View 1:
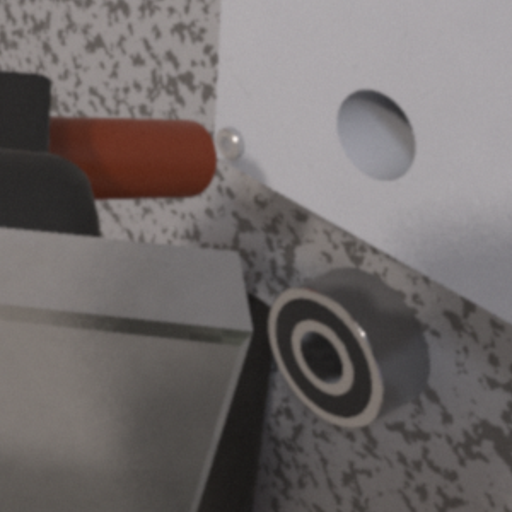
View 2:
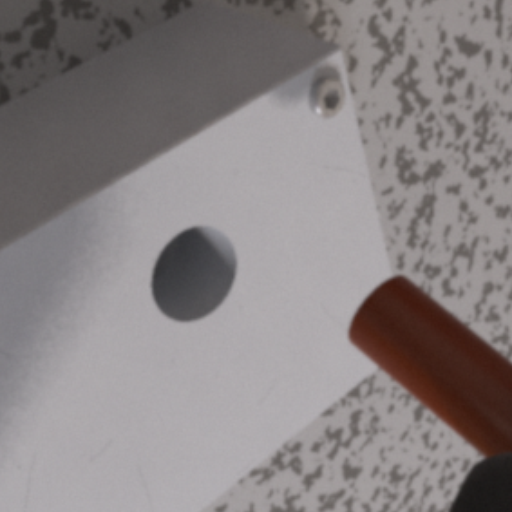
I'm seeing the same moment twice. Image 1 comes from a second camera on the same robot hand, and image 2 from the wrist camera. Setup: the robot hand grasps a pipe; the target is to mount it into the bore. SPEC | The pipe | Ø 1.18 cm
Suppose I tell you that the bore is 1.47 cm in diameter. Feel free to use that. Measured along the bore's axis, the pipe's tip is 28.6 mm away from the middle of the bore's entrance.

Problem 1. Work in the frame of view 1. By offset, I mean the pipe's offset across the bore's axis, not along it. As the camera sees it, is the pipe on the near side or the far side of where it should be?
the far side
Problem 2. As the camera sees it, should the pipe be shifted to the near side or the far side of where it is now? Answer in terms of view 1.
the near side
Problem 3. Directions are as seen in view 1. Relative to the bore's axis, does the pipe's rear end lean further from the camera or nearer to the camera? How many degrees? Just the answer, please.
nearer, 12.0°
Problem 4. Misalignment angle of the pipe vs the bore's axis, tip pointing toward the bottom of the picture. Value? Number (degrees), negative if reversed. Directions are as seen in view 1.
13.4
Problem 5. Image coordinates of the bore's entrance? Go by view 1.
(374, 135)
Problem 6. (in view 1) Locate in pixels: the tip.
(187, 158)
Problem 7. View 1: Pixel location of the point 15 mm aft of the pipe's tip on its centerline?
(111, 158)
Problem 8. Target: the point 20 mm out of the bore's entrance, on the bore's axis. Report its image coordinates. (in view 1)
(277, 171)
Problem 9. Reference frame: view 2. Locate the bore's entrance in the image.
(195, 274)
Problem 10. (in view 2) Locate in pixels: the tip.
(379, 311)
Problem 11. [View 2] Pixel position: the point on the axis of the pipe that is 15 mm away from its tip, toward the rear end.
(460, 377)
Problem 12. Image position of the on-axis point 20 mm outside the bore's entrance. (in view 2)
(284, 324)
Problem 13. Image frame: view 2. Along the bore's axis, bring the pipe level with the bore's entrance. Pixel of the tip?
(247, 243)
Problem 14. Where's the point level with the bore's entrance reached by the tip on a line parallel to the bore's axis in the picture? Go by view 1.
(325, 110)
